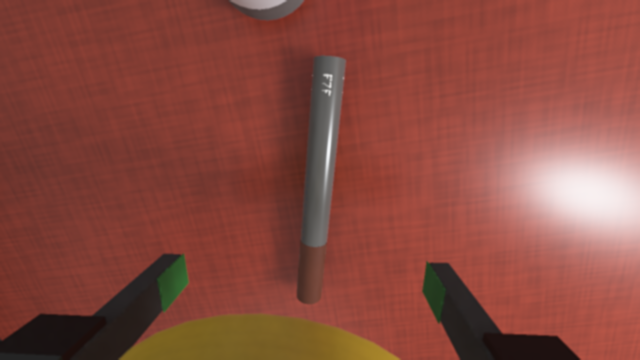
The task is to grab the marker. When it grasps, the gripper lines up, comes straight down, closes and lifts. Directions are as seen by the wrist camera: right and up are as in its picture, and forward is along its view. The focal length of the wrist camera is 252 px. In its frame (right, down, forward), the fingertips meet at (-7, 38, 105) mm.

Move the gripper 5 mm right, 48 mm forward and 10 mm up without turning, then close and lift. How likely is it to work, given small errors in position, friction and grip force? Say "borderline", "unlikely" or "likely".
likely
